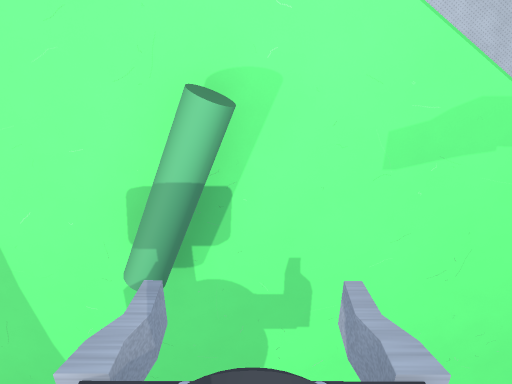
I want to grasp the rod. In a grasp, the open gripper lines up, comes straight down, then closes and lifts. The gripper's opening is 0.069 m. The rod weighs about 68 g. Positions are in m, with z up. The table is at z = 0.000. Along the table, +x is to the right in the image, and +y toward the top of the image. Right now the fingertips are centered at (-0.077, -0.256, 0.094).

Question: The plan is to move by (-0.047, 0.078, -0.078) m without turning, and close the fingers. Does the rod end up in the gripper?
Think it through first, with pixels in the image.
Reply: Open fingertips: (89, 70) and (228, 71)
Their height above the table: 0.015 m
Way in: clear.
The fingers overlap it by 0.011 m from their tips.
They only catch its edge, so the first finger pushes it aside.
Answer: No

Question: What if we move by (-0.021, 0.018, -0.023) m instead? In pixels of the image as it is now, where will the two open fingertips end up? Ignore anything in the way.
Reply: (123, 232) and (284, 232)

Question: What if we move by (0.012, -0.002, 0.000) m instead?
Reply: (195, 307) and (369, 308)
